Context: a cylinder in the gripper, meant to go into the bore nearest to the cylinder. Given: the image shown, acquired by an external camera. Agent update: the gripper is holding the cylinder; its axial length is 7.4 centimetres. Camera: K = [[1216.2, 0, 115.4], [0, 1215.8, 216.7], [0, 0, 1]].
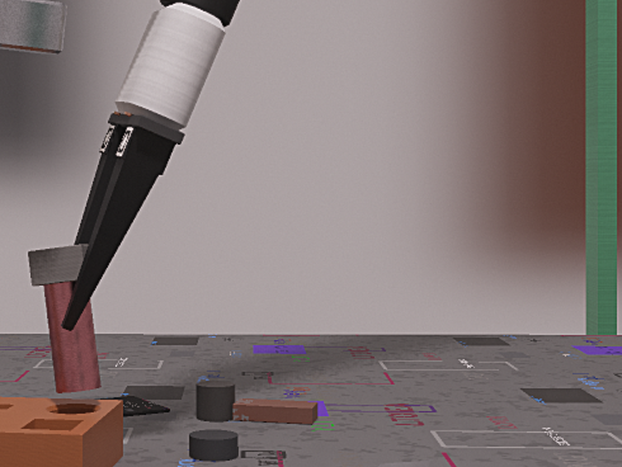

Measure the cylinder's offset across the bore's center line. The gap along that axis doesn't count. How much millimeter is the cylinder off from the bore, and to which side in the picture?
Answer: 2.8 mm to the right
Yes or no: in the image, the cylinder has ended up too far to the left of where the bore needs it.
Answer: No
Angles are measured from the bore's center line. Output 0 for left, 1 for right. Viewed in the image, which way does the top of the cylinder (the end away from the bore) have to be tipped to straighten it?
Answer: 1
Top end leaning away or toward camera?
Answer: away
